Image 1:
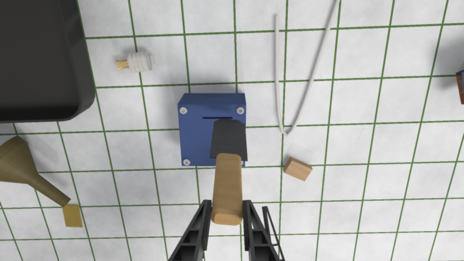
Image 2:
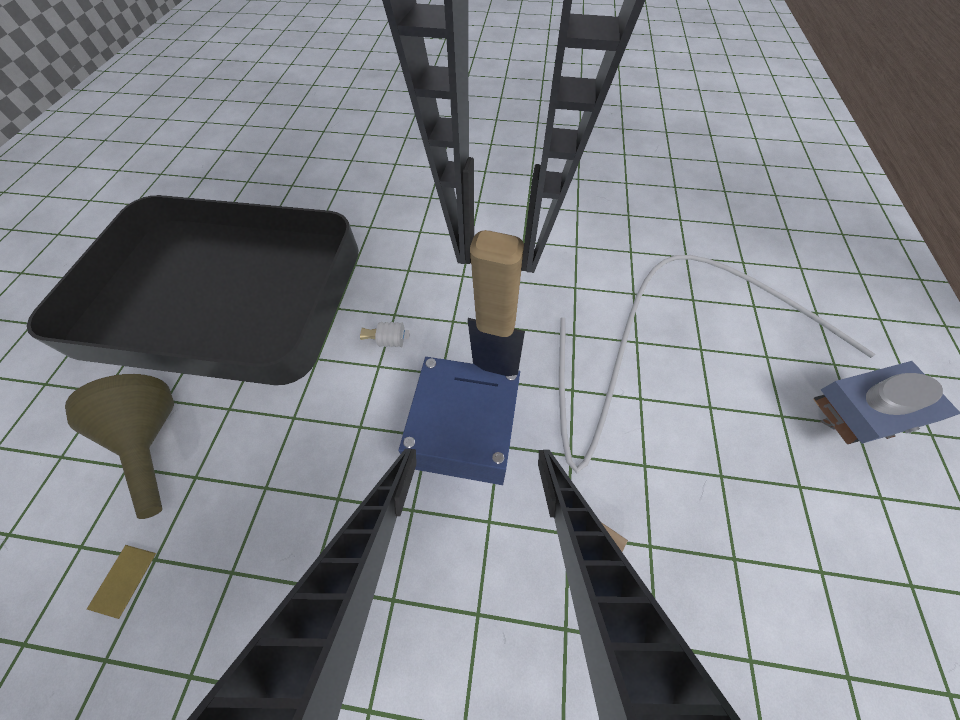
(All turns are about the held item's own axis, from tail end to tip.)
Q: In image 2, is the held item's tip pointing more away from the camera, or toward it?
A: Away

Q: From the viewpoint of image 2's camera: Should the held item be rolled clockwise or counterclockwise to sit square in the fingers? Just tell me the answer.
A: Counterclockwise

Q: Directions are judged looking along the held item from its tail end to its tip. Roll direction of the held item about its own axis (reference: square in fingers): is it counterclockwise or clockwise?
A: Clockwise

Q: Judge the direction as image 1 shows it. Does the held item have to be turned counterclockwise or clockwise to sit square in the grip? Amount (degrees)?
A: 6.0° counterclockwise
